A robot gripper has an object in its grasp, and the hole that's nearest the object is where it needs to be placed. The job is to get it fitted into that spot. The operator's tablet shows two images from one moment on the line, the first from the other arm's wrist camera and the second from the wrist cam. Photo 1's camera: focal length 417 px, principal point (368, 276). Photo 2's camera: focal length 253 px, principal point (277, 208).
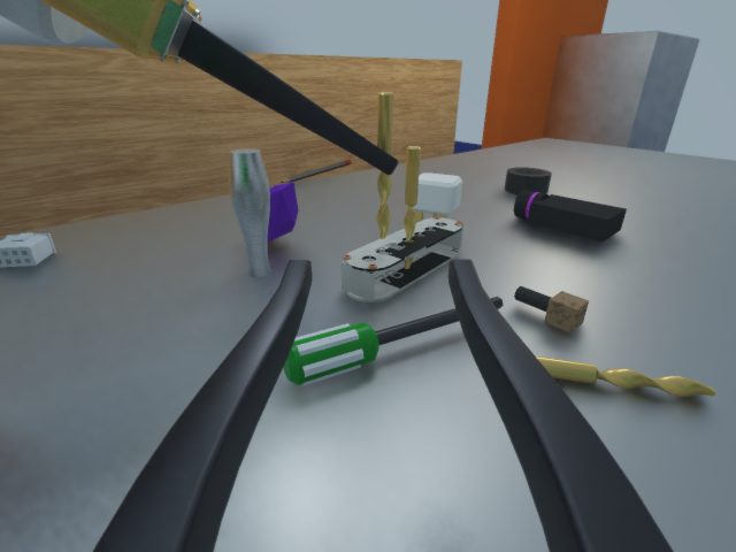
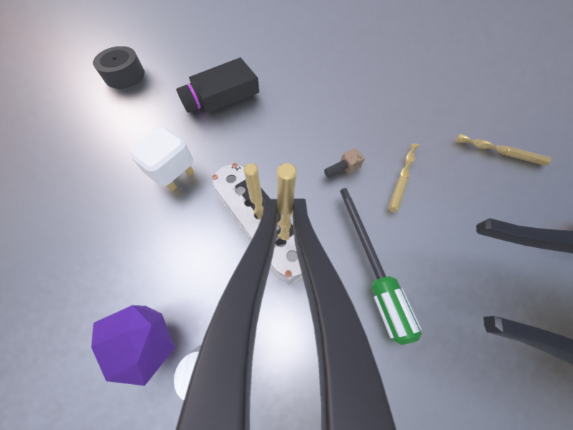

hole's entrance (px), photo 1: (383, 251)
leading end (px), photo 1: (383, 236)
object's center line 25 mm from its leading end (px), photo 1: (383, 196)
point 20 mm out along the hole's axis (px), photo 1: (383, 221)
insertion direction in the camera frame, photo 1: [-0.01, 0.90, 0.44]
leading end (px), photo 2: (283, 237)
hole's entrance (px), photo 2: (280, 241)
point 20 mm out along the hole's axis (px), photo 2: (280, 231)
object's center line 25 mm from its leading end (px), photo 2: (284, 222)
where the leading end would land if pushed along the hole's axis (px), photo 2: (283, 242)
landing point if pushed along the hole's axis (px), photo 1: (382, 253)

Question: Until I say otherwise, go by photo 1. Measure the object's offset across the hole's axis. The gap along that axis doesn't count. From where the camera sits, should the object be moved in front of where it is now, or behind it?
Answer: behind

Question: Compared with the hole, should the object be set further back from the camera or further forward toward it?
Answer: Further back

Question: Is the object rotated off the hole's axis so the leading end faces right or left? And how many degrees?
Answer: 0°

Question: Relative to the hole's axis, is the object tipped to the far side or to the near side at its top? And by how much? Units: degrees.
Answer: 1° to the near side
